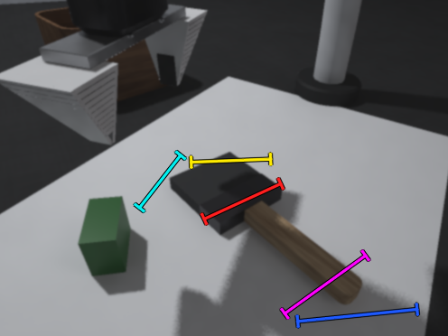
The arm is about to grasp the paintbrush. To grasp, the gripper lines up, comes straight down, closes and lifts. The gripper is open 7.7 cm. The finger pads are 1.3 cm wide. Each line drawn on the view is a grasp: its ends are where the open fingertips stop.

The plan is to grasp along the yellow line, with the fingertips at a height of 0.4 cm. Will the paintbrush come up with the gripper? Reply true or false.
false
